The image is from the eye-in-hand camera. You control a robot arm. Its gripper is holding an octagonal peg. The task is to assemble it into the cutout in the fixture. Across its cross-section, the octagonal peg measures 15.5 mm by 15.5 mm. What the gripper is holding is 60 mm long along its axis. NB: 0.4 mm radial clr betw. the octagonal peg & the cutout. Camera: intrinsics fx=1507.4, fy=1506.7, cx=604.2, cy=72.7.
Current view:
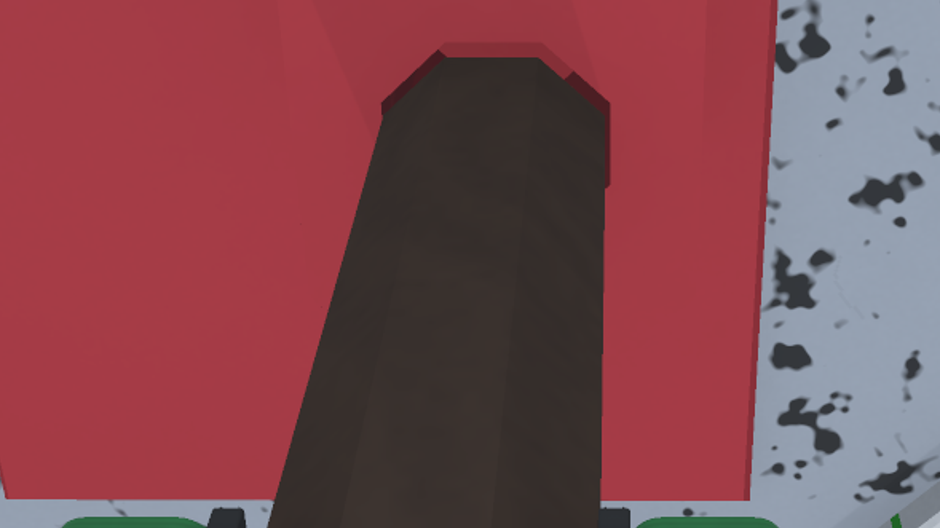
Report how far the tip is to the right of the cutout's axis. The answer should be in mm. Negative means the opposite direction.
0.0
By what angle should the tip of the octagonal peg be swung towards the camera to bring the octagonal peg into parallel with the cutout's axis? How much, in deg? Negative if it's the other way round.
-1
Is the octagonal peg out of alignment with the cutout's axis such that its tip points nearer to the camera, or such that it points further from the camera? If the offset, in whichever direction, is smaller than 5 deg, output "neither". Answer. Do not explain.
neither
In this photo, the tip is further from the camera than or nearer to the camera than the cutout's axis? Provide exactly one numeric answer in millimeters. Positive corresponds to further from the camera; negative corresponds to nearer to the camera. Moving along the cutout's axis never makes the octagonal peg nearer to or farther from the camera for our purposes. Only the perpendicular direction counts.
0.1
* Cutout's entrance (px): (497, 144)
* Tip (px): (495, 154)
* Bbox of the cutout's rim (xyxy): [381, 42, 610, 239]
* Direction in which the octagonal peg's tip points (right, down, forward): [0.01, -0.46, 0.89]
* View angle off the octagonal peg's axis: 31 deg
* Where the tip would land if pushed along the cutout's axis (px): (496, 145)
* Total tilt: 1 deg
